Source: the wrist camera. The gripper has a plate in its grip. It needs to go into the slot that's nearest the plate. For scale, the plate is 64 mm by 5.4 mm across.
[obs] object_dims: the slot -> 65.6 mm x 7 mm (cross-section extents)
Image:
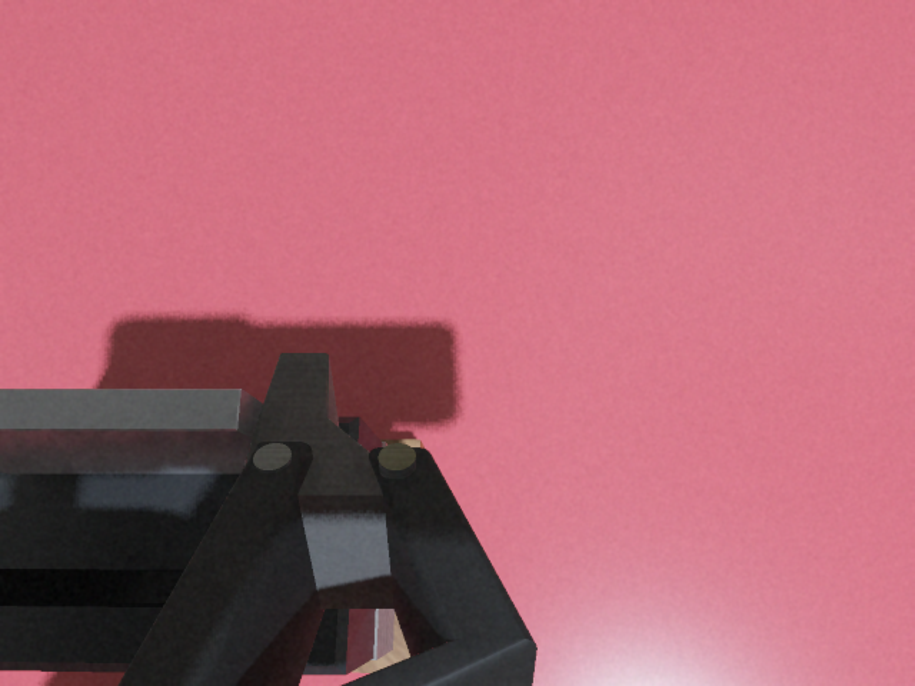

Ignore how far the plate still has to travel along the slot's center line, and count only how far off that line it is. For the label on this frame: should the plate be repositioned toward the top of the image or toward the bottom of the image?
Bottom
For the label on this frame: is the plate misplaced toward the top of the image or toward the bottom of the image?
Top
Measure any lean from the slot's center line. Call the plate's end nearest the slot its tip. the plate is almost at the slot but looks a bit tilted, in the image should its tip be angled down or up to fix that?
its tip should be angled down.
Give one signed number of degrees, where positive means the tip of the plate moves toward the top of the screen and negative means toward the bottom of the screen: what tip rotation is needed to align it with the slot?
-2
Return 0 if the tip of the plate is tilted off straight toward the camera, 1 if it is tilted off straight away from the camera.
1
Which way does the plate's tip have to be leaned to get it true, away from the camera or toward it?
Toward
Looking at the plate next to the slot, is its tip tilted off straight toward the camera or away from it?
Its tip is tilted off away from the camera.
